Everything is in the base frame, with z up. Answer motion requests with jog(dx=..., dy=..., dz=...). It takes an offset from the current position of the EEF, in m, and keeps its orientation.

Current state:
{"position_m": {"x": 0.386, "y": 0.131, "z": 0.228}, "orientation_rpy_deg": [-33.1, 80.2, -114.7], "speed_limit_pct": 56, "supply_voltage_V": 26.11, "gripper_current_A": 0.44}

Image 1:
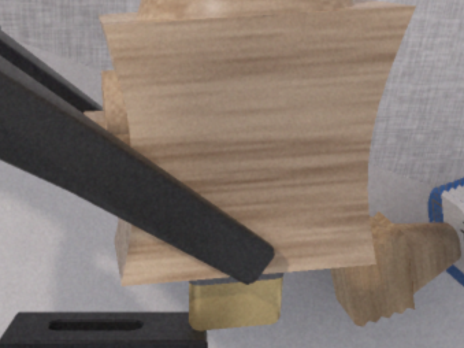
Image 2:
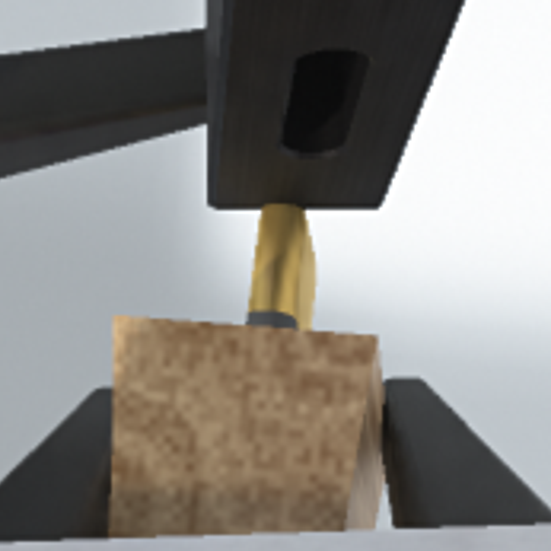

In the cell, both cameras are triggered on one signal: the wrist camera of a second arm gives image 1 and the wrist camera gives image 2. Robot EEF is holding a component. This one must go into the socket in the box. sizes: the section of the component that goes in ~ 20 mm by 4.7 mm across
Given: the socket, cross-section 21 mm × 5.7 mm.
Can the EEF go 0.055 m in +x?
jog(dx=0.055, dy=0.000, dz=0.000)
